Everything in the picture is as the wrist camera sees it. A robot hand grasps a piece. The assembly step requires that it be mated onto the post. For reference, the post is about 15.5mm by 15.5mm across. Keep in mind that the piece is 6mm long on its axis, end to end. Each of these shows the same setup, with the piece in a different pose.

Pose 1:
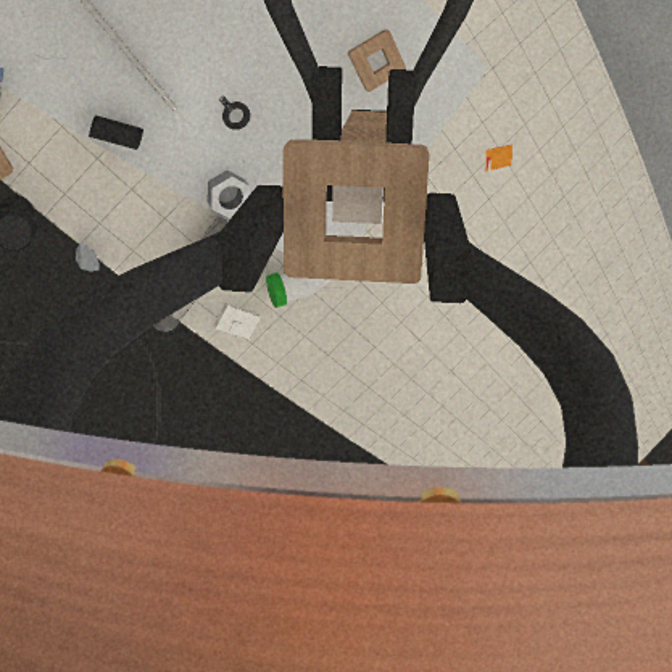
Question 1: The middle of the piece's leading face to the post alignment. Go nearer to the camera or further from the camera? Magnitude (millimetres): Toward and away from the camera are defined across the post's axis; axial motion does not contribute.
0.0 mm
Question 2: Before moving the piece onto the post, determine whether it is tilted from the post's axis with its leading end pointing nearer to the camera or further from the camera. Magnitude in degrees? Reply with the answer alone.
0 deg
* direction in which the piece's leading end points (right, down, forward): [0.02, -0.37, 0.93]

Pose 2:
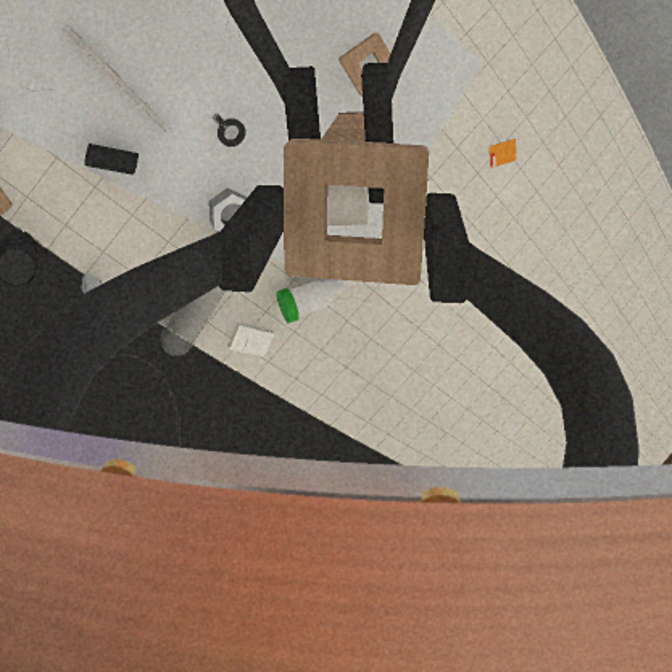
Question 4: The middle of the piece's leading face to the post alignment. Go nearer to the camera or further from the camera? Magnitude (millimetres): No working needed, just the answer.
nearer, 0.5 mm
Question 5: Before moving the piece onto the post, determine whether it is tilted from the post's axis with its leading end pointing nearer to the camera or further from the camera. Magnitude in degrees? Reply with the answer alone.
nearer, 1 deg
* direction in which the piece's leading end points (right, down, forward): [0.08, -0.36, 0.93]
